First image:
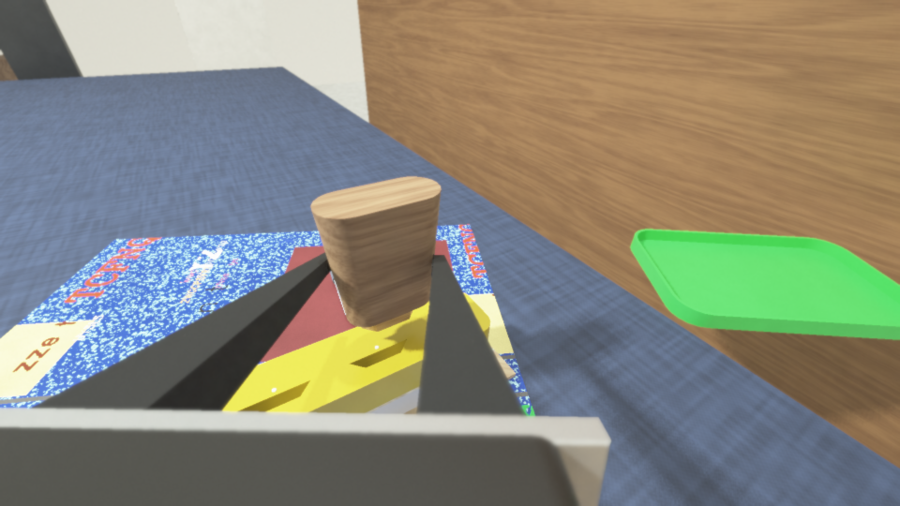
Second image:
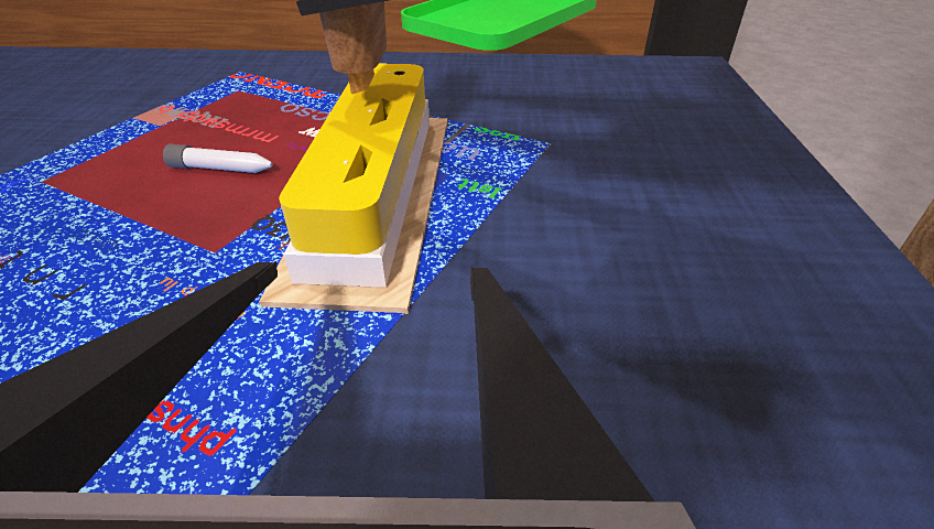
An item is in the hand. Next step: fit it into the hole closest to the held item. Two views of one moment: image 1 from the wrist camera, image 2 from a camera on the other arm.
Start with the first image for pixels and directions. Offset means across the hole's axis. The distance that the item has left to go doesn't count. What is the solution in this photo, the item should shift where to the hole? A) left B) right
A
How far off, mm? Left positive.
-7.3 mm
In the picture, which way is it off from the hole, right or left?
right
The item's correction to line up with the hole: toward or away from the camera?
Toward
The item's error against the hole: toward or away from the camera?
Away
